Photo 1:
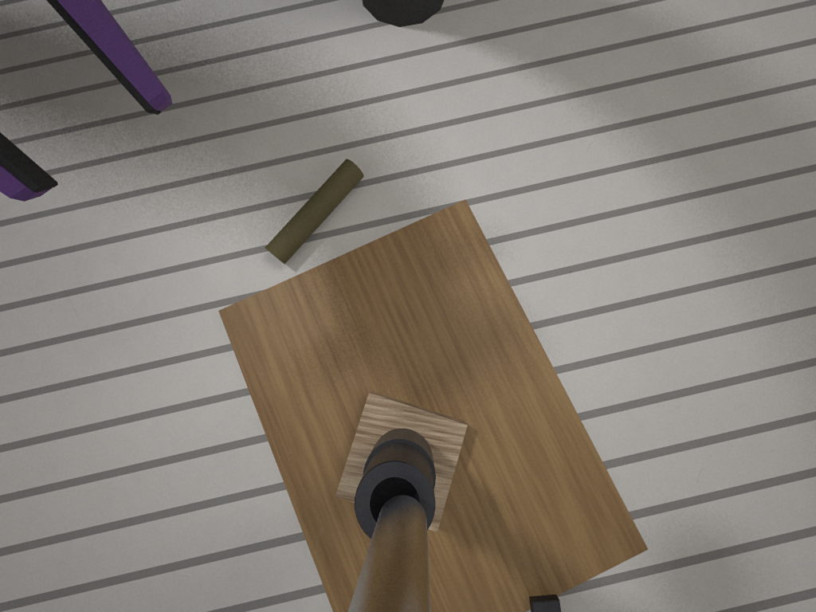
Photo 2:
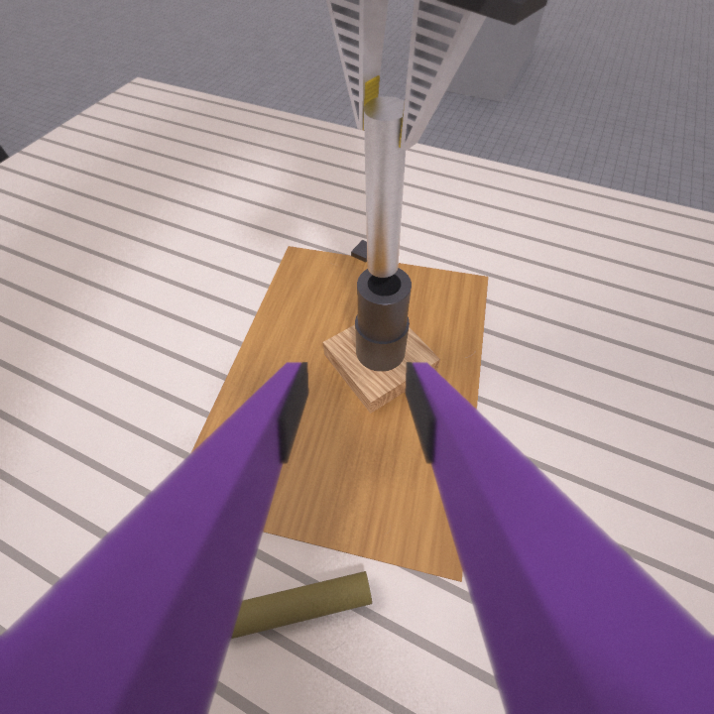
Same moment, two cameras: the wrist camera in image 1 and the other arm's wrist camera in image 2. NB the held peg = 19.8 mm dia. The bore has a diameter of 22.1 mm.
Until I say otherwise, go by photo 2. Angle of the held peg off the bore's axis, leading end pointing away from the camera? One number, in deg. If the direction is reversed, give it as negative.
2

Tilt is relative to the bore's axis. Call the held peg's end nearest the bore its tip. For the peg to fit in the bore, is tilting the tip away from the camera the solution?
No

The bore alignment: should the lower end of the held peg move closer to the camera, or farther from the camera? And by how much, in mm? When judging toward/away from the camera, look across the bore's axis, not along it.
5 mm closer

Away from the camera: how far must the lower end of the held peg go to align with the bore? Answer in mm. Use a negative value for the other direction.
-5
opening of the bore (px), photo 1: (394, 503)
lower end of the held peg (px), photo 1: (402, 521)
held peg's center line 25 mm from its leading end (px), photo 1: (399, 547)
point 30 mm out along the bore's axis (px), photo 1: (389, 533)
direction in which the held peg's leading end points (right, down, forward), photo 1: [0.03, 0.20, 0.98]
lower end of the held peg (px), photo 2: (382, 265)
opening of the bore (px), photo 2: (384, 283)
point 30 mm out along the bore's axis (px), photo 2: (386, 248)
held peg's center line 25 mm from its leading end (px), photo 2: (383, 236)
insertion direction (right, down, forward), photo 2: [0.01, 0.56, 0.83]
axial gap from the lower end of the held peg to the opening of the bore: 11 mm
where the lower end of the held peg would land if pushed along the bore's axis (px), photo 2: (382, 278)
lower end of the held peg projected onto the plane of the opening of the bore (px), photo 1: (403, 510)

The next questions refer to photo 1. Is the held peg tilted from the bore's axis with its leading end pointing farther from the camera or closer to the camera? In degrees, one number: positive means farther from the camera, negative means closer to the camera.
3

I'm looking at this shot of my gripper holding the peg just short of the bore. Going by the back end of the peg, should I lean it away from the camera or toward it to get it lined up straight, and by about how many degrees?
Away from the camera, 3°

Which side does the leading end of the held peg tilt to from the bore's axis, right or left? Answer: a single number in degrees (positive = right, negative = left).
1
